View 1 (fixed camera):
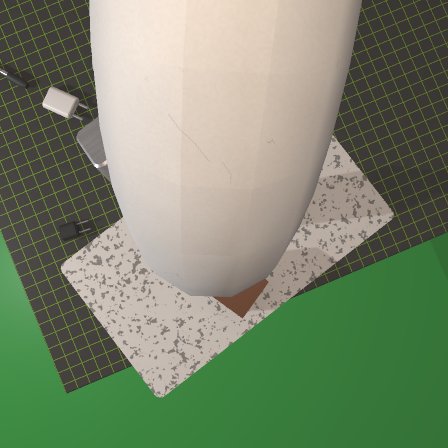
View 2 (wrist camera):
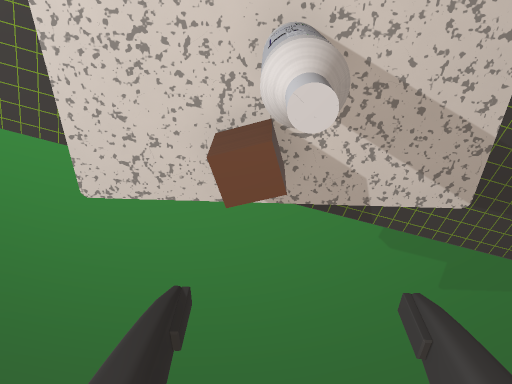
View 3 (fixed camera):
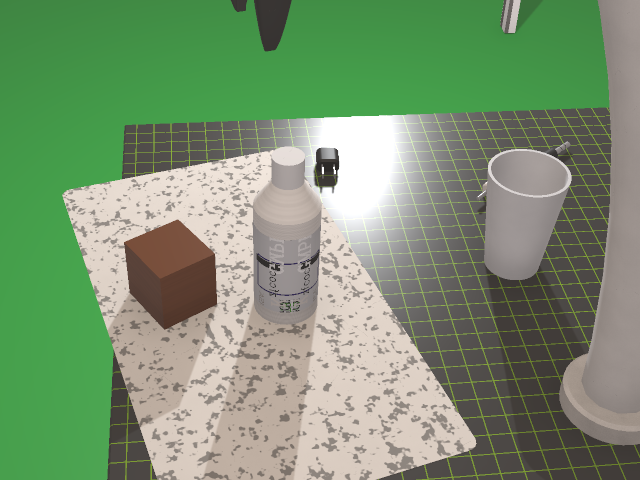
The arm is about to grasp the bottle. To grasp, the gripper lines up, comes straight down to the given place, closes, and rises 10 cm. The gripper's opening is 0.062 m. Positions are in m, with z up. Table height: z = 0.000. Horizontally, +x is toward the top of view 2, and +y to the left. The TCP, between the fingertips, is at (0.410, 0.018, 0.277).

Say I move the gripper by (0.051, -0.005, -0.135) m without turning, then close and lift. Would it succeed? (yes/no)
no

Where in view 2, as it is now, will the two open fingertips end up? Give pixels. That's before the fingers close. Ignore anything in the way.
(238, 46) and (350, 47)

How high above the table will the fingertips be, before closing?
0.142 m

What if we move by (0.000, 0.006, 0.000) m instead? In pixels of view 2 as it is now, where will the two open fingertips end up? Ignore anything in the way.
(172, 294) and (379, 300)

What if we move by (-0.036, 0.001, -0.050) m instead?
(216, 269) and (347, 273)

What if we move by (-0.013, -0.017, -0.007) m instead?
(250, 306) and (437, 312)
